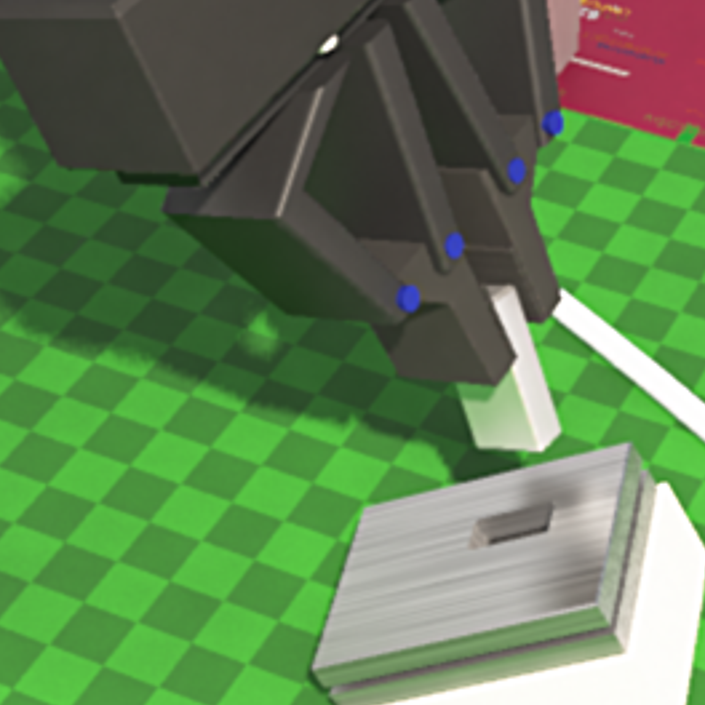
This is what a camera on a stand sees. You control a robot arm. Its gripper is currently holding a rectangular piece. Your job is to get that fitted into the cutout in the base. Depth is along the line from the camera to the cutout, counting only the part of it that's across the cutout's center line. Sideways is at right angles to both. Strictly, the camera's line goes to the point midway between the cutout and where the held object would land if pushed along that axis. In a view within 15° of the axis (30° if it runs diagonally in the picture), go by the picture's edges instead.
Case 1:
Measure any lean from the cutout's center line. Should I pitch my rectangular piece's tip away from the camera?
Yes.
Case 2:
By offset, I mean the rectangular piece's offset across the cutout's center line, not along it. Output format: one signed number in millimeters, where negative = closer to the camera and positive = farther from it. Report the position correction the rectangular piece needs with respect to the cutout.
-12.0
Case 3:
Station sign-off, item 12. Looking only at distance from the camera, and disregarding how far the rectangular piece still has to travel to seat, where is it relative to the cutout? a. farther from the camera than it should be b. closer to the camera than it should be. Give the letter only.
a
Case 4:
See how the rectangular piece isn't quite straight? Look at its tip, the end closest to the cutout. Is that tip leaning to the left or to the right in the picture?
Left
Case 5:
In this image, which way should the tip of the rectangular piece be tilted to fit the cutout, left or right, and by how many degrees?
Right, 12 degrees
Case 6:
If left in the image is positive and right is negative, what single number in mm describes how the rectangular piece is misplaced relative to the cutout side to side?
-9.9 mm
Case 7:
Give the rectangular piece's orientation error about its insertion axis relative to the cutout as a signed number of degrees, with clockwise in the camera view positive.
21°
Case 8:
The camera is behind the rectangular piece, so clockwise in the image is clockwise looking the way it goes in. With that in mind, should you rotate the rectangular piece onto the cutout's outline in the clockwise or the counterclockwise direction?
Rotate it in the counterclockwise direction.
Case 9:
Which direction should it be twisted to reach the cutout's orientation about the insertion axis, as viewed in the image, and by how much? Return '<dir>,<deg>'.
counterclockwise,21
